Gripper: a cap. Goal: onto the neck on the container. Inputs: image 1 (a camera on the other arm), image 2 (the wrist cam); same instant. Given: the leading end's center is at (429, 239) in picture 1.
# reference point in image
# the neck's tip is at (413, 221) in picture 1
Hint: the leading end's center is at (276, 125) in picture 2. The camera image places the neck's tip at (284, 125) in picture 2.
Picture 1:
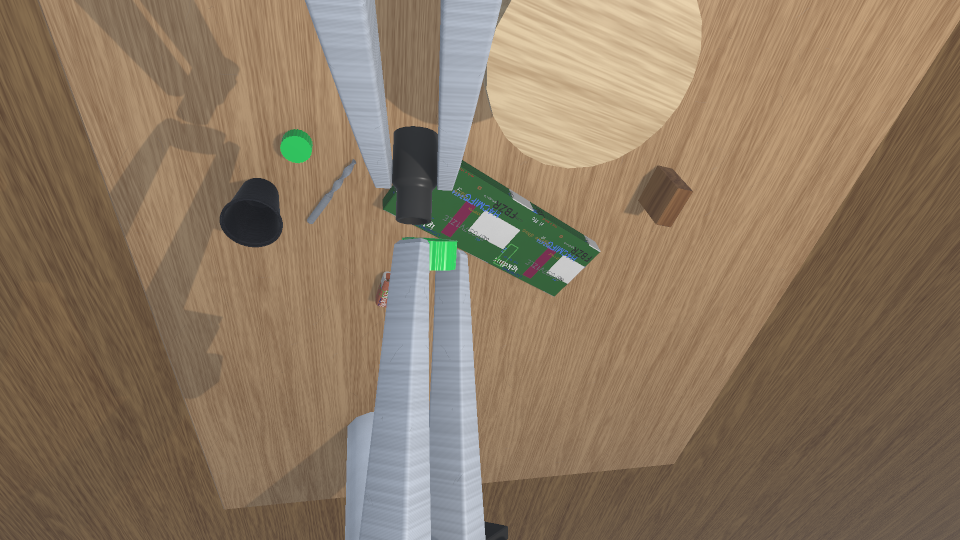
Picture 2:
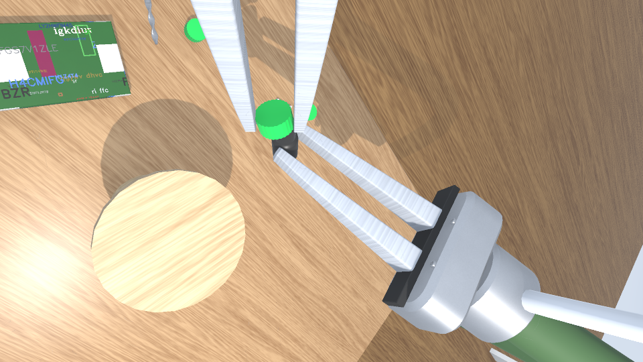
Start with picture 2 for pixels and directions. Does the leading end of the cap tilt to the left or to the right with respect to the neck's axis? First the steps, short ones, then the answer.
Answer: Leading end at (276, 125)
10 mm back along its center line: (273, 114)
If it were straight, that would be at (276, 116)
The difference has a component of 3.0 px to the left
At about 1.72 px/mm, that's 3.0 / 1.72 = 1.7 mm
Its rear end leans asin(1.7 / 10) = 10° that way, so its leading end points to the right
Answer: Right

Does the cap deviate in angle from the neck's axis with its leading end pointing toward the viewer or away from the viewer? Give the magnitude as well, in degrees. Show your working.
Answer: If it were straight, the cap would be seen about 33° from end-on
It's seen about 44° from end-on
Its rear end leans 44 - 33 = 11° away from the viewer, so its leading end points toward the viewer
Answer: Toward, 11°

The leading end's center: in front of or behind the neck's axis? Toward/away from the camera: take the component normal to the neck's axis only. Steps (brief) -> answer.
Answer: Picture 2: leading end at (276, 125), neck at (284, 125)
Picture 1: leading end at (429, 239), neck at (413, 221)
Let g be the gap along the axis, d the offset away from picture 2's camera, and s the offset to the right in picture 2
s ≈ -4.7 mm
In picture 2 it looks -0.2 mm out along the axis: 0.54 g + 0.84 d + 0.02 s = -0.2
In picture 1 it looks 7.0 mm out along the axis: 0.97 g + 0.14 d - 0.17 s = 7.0
Solving: g = 7.1 mm, d = -4.7 mm
Answer: In front

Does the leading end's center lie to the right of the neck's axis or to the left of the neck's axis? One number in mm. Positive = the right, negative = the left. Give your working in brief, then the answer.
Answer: Leading end at (276, 125), neck at (284, 125)
Gap along the axis ≈ 7.0 mm
Pushed straight on, it lands at (277, 131)
Its miss has a component of 7.5 px to the left
Scale that way ≈ 1.59 px/mm
Offset = 7.5 / 1.59 = 4.7 mm
Answer: -4.7
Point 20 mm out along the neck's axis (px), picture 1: (412, 270)
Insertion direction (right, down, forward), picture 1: [0.01, -0.99, 0.14]
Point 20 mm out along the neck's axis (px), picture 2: (284, 106)
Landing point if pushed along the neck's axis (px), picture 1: (430, 222)
